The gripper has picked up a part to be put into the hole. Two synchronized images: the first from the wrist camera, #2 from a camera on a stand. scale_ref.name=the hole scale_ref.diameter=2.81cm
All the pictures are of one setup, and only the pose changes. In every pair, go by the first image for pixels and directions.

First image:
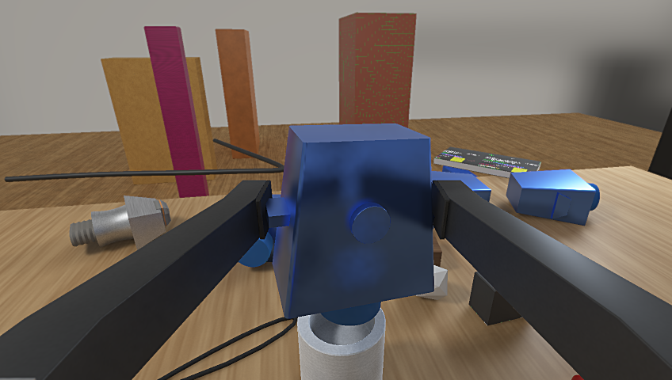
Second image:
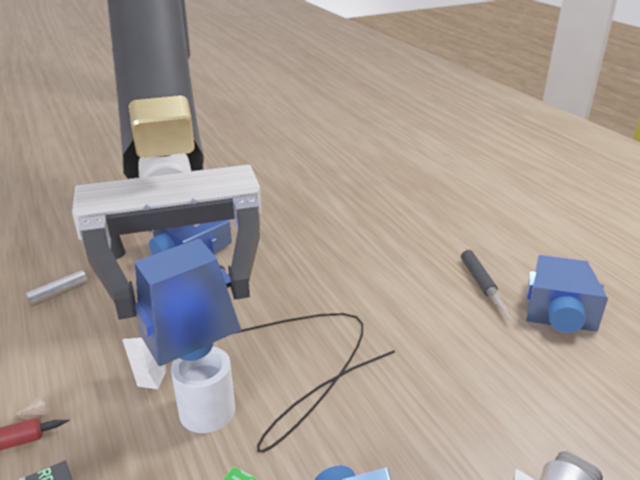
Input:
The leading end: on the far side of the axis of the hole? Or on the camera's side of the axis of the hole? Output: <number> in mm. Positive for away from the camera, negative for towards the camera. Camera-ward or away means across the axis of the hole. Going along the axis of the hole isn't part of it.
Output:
-4.8
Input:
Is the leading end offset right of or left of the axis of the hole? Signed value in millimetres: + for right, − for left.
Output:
2.8
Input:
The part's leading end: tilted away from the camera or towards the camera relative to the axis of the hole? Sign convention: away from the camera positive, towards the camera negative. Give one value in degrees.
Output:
-2
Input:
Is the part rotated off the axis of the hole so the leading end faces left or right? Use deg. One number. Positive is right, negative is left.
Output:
-2
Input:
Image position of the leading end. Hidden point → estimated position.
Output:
[348, 303]
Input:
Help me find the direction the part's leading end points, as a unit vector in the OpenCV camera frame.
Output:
[-0.04, 0.93, 0.36]
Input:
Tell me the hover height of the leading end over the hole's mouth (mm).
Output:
12.6

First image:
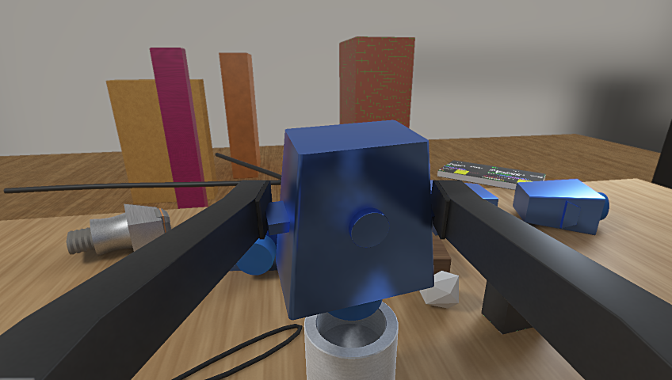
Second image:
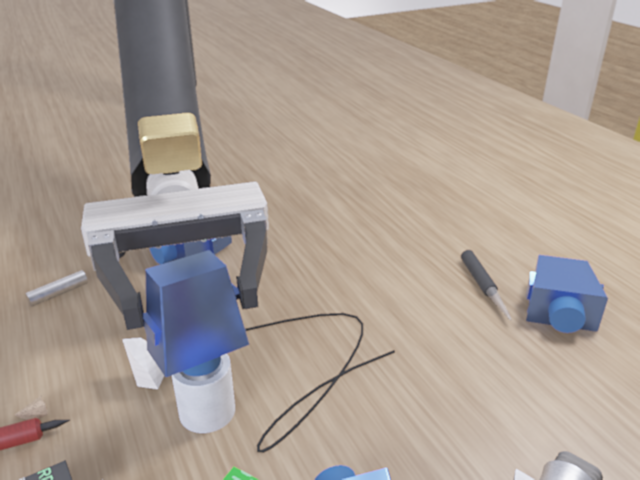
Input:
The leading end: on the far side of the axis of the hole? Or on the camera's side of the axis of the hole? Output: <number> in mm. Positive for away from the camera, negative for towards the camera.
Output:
6.4
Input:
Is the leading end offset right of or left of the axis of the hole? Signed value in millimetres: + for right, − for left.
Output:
-0.2
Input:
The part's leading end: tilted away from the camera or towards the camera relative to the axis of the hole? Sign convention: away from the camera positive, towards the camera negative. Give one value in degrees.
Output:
7
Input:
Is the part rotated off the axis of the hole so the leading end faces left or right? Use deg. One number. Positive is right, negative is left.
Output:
0
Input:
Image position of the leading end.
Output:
[350, 297]
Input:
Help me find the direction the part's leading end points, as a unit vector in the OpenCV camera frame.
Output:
[0.00, 0.89, 0.45]
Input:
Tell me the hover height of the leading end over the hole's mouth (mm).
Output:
6.8

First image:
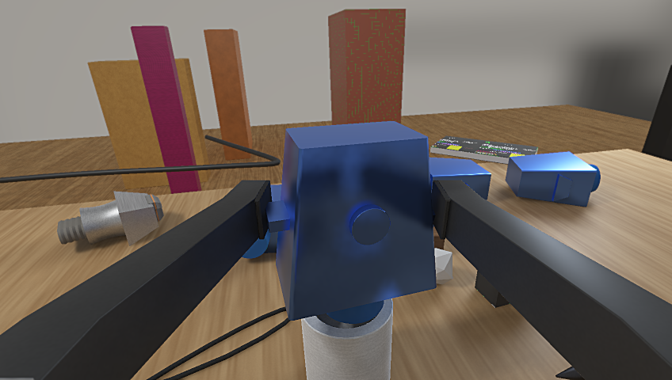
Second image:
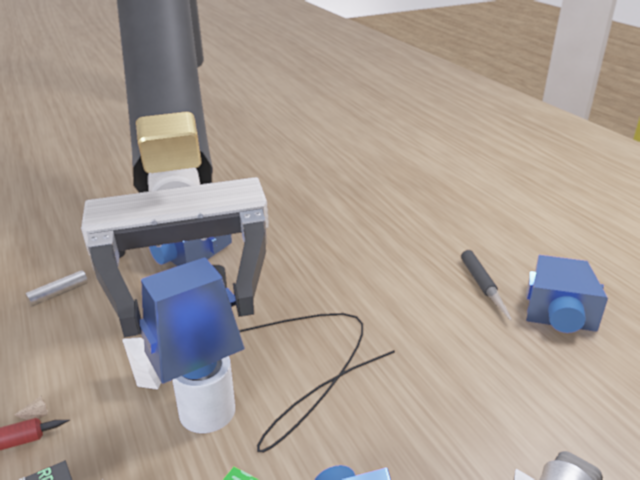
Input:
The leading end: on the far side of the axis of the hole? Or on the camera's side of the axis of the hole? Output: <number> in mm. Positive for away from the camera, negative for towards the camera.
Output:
-0.1
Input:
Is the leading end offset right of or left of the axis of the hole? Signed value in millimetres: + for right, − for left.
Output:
2.2
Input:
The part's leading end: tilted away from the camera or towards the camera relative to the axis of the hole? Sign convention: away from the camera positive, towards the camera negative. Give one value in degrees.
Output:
0
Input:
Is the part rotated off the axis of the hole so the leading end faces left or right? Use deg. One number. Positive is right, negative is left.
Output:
-1
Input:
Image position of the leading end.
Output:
[351, 301]
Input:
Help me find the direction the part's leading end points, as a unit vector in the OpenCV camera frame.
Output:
[0.00, 0.92, 0.40]
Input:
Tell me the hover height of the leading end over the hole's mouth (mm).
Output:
0.4

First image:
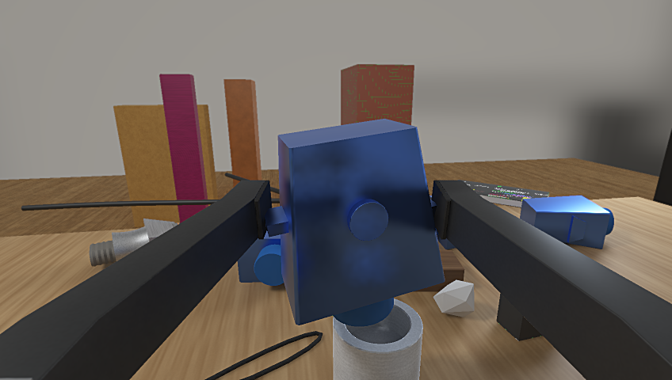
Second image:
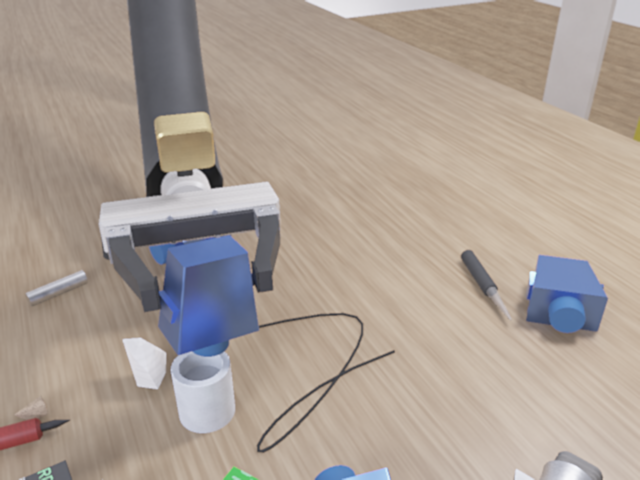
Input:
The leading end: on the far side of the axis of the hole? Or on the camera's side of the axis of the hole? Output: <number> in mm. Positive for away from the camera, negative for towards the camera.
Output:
-5.8
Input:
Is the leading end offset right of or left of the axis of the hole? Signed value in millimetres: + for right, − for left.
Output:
-6.8
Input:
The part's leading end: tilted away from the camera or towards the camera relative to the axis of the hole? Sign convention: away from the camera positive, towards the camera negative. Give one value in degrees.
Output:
4
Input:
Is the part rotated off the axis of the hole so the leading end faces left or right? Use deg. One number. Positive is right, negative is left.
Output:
5
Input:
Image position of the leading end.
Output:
[361, 304]
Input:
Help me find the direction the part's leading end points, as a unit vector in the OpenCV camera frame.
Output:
[0.10, 0.94, 0.34]
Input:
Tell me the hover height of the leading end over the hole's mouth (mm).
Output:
11.3
